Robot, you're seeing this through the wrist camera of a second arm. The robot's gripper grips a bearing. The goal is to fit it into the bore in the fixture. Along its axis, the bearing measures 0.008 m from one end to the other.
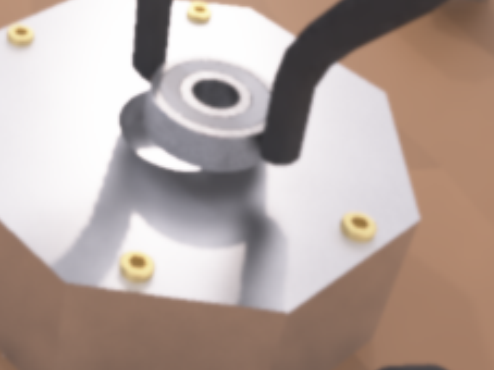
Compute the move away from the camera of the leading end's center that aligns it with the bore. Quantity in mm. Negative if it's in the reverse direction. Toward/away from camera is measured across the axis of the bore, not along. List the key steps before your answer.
Leading end at x=207, y=127, bore at x=180, y=126
Gap along the axis ≈ 3.9 mm
Pushed straight in, it lands at x=204, y=143
Its miss has a component of 11.1 px closer to the camera
Scale that way ≈ 3.45 px/mm
Offset = 11.1 / 3.45 = 3.2 mm
Final answer: 3.2

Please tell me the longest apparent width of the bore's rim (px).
129

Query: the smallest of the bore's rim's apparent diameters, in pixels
80

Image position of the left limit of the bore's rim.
x=118, y=112

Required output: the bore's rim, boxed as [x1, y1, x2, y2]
[117, 86, 244, 169]

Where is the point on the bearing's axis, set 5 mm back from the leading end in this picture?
x=212, y=106

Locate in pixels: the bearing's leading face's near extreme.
x=199, y=168

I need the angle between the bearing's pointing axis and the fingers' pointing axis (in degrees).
6

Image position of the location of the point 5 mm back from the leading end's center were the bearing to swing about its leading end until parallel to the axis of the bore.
x=212, y=106

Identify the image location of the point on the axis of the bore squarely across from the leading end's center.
x=183, y=110
